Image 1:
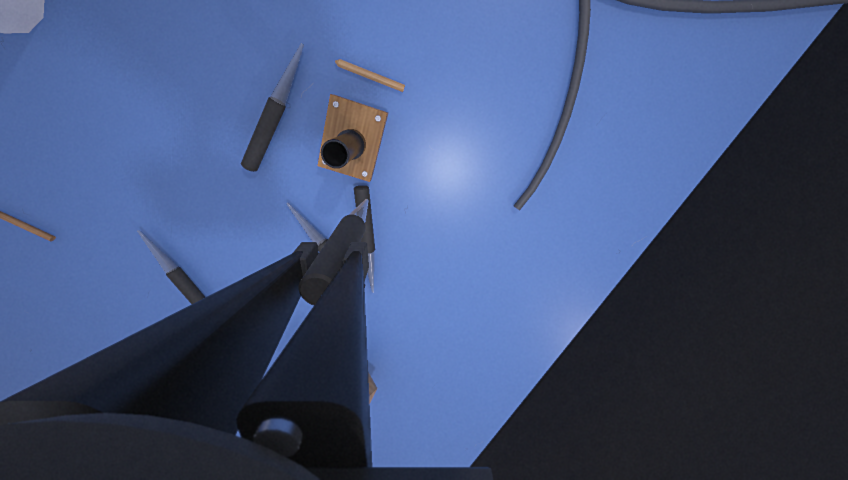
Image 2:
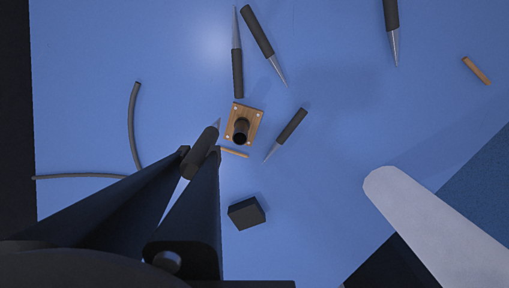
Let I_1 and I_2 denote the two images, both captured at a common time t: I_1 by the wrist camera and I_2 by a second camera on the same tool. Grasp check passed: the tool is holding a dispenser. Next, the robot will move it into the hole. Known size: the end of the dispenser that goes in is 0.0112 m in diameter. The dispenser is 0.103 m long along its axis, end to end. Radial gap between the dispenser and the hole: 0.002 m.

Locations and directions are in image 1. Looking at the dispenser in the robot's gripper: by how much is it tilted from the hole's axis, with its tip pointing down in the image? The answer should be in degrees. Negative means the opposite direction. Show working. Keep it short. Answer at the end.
Tip at (366, 200)
50 mm back along its center line: (350, 230)
If it were straight, that would be at (350, 230)
The difference has a component of 0.0 px up in the image
At about 1.96 px/mm, that's 0.0 / 1.96 = 0.0 mm
Its tail end leans asin(0.0 / 50) = 0° that way
=> 0

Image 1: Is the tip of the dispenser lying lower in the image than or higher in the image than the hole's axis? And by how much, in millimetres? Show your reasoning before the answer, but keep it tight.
Tip at (366, 200), hole at (334, 154)
Gap along the axis ≈ 10.0 mm
Pushed straight in, it lands at (369, 196)
Its miss has a component of 42.1 px down in the image
Scale that way ≈ 1.58 px/mm
Offset = 42.1 / 1.58 = 26.6 mm
=> 26.6 mm lower

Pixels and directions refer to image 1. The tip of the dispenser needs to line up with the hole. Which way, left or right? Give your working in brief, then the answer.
Tip at (366, 200), hole at (334, 154)
Gap along the axis ≈ 10.0 mm
Pushed straight in, it lands at (369, 196)
Its miss has a component of 30.4 px right
Scale that way ≈ 1.58 px/mm
Offset = 30.4 / 1.58 = 19.2 mm
=> Left

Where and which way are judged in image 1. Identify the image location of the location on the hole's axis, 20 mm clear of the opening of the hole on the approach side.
(326, 159)

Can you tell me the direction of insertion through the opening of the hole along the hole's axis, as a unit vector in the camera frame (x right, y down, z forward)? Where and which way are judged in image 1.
[0.00, -0.41, 0.91]

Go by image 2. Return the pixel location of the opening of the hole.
(239, 138)

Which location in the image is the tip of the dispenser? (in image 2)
(219, 118)

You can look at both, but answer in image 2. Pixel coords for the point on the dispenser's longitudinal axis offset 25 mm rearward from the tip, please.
(215, 125)

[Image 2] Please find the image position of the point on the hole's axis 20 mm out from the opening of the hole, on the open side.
(238, 145)

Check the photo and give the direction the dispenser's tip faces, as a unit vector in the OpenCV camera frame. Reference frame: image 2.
[0.00, -0.41, 0.91]

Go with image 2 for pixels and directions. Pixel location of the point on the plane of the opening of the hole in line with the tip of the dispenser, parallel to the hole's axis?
(221, 115)

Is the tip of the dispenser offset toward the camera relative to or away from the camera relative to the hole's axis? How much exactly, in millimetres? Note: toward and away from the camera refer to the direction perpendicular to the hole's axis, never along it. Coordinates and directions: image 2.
18.7 mm toward
